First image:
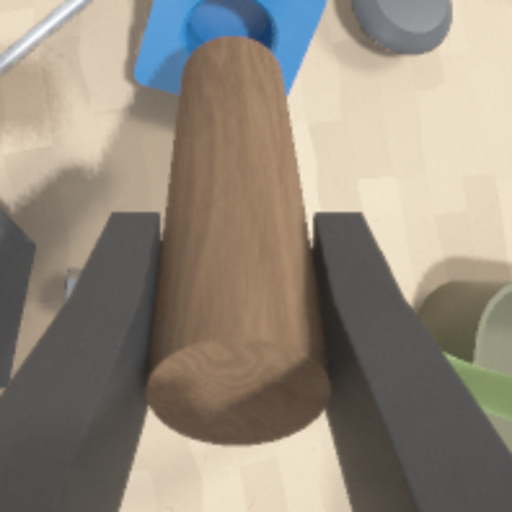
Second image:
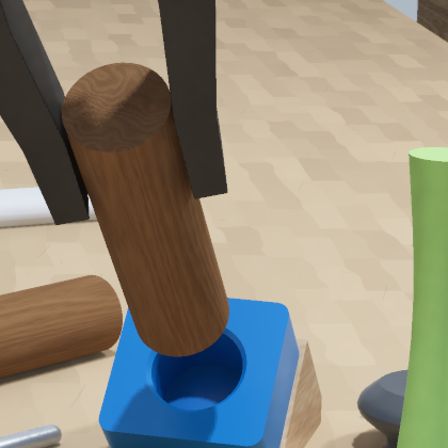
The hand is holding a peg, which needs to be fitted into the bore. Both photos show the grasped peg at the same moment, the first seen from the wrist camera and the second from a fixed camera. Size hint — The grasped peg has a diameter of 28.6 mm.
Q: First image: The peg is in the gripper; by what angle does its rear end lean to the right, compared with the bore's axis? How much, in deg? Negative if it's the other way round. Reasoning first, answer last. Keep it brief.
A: Tip at (232, 82)
50 mm back along its center line: (234, 185)
If it were straight, that would be at (231, 185)
The difference has a component of 3.0 px to the right
At about 4.59 px/mm, that's 3.0 / 4.59 = 0.7 mm
Its rear end leans asin(0.7 / 50) = 1° that way, so its tip points to the left
So: +1
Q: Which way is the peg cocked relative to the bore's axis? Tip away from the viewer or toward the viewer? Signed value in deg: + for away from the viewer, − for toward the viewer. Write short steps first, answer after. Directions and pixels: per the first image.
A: Tip at (232, 82)
50 mm back along its center line: (234, 185)
If it were straight, that would be at (231, 185)
The difference has a component of 0.1 px toward the viewer
At about 3.74 px/mm, that's 0.1 / 3.74 = 0.0 mm
Its rear end leans asin(0.0 / 50) = 0° that way
So: 0
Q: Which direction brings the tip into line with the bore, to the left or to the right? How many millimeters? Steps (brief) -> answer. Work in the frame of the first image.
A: Tip at (232, 82), bore at (229, 38)
Gap along the axis ≈ 31.8 mm
Pushed straight in, it lands at (232, 38)
Its miss has a component of 3.4 px to the right
Scale that way ≈ 3.1 px/mm
Offset = 3.4 / 3.1 = 1.1 mm
So: 1.1 mm left
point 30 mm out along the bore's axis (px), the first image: (228, 79)
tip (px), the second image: (182, 314)
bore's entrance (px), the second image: (196, 366)
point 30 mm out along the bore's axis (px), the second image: (179, 318)
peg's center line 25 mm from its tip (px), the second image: (168, 270)
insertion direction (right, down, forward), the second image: [0.11, 0.58, 0.81]
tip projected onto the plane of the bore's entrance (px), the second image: (199, 366)
